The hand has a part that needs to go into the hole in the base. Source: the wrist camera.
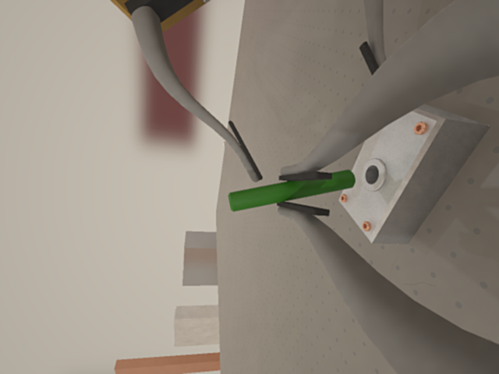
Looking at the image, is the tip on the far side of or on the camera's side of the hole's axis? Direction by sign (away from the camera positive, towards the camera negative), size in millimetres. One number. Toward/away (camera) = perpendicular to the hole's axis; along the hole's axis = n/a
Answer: 0
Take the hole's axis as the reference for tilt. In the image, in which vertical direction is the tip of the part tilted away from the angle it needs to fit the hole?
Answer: Up
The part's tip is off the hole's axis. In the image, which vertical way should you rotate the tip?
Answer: Down
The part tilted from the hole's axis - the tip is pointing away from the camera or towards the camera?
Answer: towards
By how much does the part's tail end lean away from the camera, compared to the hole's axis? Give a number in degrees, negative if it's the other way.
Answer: 6.1
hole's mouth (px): (371, 174)
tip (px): (351, 178)
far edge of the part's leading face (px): (347, 177)
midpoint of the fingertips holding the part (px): (283, 191)
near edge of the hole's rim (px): (378, 175)
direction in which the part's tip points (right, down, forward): [0.98, -0.19, 0.08]
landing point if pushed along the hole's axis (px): (371, 180)
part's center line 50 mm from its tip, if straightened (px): (242, 168)
